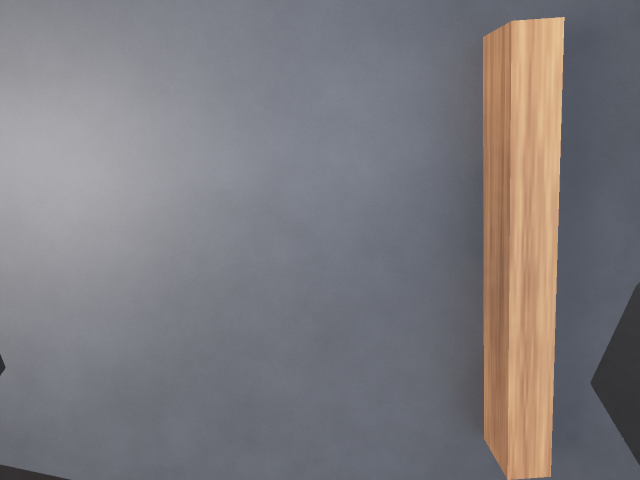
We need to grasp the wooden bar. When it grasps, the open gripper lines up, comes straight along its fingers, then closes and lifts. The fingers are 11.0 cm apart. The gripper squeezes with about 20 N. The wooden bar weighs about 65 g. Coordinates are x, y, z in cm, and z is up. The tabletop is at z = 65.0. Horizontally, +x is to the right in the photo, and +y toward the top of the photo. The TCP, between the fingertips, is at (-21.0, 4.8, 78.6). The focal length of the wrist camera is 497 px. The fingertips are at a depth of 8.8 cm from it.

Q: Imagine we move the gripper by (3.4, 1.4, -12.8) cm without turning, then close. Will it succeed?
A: No
